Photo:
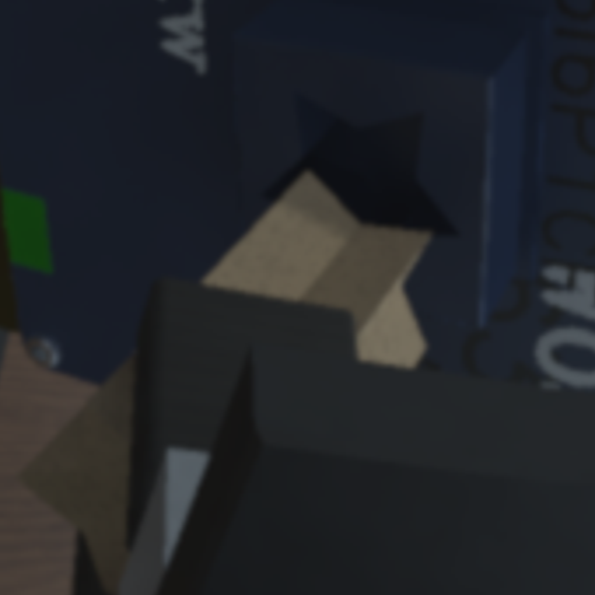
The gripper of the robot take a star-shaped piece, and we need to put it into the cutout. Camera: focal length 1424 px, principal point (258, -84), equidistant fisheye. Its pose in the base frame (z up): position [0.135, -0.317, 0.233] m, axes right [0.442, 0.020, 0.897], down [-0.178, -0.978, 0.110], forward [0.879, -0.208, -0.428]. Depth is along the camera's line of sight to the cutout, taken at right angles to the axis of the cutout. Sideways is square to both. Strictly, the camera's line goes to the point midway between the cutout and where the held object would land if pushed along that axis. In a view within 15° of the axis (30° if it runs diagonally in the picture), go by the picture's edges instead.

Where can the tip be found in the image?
(340, 272)
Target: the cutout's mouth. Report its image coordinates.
(358, 185)
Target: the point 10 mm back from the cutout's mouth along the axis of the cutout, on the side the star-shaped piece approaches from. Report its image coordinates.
(323, 225)
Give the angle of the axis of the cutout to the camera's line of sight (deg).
36
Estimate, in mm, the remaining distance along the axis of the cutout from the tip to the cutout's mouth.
12.6 mm
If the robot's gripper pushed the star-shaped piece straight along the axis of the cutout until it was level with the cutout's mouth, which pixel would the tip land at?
(383, 218)
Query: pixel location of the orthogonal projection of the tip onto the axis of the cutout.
(314, 236)
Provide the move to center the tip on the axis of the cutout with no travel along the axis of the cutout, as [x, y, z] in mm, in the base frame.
[-0.5, 3.9, -3.2]
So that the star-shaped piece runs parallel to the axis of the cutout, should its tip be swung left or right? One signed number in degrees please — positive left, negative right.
0
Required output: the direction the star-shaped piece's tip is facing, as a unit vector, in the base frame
[0.99, 0.12, 0.00]
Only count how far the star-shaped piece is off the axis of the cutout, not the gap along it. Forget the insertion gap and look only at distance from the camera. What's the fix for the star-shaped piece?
Move it toward the camera.
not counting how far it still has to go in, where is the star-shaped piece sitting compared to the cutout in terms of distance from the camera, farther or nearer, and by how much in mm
farther, 1.5 mm
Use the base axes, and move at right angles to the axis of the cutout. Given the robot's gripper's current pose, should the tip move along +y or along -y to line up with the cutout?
+y
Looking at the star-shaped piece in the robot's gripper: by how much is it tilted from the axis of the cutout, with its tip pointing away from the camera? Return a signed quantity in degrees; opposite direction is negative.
0
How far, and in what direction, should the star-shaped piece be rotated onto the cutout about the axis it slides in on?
19 degrees counterclockwise
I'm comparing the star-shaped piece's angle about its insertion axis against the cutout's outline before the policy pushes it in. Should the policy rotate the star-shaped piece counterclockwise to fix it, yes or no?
Yes.
